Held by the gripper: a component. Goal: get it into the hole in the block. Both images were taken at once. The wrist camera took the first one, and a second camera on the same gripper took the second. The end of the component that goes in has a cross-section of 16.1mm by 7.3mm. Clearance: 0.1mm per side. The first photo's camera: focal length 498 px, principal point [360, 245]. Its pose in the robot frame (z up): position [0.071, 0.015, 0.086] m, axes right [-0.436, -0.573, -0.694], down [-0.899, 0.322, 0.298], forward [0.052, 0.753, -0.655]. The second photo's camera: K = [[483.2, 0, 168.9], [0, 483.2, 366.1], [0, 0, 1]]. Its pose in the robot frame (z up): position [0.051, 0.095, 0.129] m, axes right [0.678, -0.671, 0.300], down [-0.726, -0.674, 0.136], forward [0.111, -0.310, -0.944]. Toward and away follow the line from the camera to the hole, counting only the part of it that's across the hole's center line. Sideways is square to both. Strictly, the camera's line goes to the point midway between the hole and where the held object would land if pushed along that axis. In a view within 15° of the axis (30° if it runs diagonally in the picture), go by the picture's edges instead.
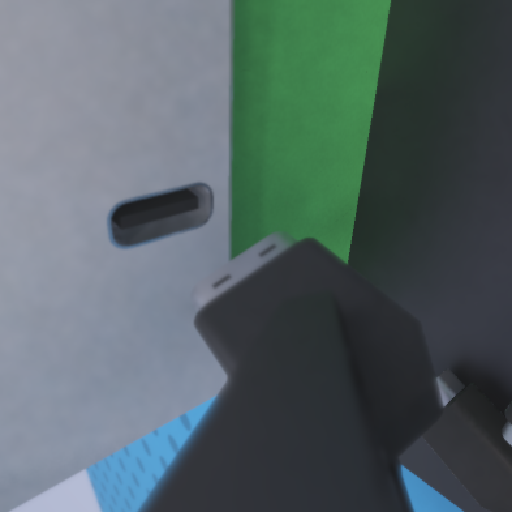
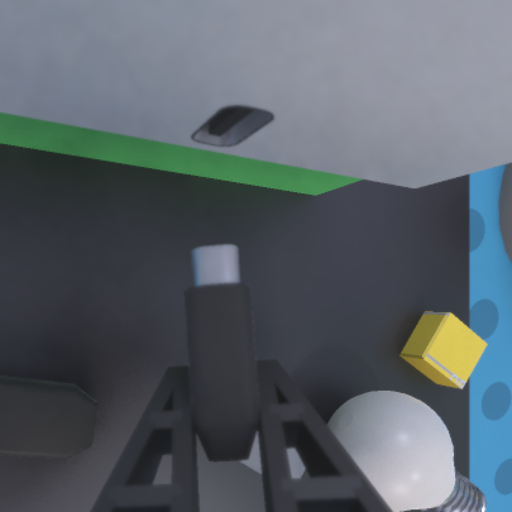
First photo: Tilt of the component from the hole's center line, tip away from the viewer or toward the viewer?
away
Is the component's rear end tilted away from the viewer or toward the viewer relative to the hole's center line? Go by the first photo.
toward
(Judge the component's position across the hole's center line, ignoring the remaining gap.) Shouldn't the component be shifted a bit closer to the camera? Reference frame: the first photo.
Yes
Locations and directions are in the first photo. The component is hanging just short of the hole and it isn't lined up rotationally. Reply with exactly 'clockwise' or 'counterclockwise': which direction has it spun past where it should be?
counterclockwise
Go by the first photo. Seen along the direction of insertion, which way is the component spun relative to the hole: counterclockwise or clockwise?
It's spun counterclockwise.
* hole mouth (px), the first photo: [164, 214]
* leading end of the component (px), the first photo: [246, 274]
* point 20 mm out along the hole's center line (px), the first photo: [236, 278]
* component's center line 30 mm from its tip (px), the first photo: [379, 418]
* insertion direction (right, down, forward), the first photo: [-0.70, -0.47, 0.53]
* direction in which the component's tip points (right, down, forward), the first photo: [-0.59, -0.43, 0.68]
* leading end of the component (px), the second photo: [214, 256]
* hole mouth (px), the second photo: [229, 128]
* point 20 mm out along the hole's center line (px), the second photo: [218, 257]
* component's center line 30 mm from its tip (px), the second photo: [226, 437]
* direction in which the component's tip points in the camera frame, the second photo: [-0.07, -1.00, 0.01]
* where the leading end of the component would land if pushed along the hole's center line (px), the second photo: [224, 131]
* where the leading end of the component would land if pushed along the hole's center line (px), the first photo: [174, 212]
